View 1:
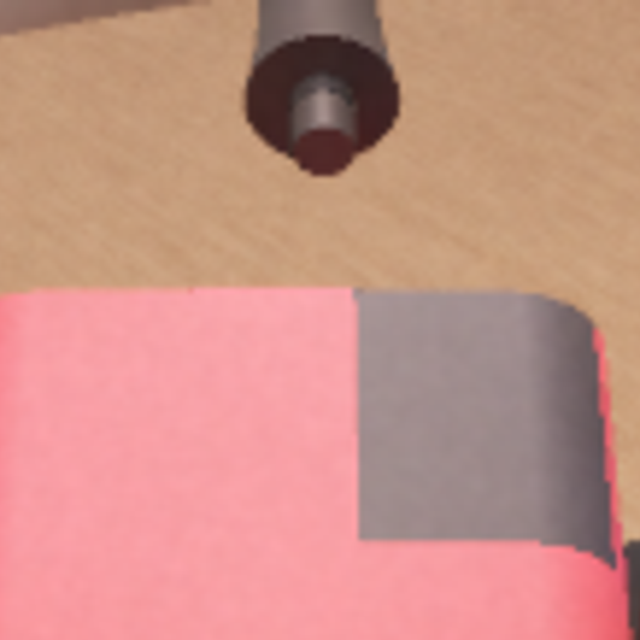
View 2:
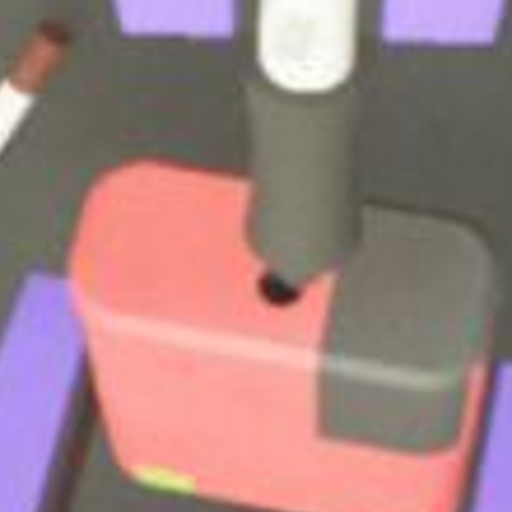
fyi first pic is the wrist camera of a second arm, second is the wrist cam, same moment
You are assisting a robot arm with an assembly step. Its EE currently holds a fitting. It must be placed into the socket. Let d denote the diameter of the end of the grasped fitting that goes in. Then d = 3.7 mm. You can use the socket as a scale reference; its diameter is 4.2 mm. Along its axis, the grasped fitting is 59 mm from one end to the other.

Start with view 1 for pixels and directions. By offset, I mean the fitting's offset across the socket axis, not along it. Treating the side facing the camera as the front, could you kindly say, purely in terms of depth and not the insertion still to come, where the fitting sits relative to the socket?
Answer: In front of it
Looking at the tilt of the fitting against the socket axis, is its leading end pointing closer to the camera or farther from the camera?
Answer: Closer
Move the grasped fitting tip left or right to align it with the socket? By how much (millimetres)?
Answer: 3 mm left
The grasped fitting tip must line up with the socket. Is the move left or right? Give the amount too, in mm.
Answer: 3 mm left
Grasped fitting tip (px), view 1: (324, 152)
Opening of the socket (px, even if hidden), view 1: (277, 354)
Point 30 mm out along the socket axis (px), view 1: (276, 8)
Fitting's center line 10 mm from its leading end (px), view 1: (320, 63)
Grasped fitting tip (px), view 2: (301, 269)
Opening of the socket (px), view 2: (281, 285)
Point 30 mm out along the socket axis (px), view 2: (272, 119)
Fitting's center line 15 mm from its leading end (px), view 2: (304, 154)
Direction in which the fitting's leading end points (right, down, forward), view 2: [0.00, 0.45, 0.89]
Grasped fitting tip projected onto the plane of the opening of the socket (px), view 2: (303, 331)
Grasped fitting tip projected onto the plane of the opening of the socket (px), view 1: (326, 309)
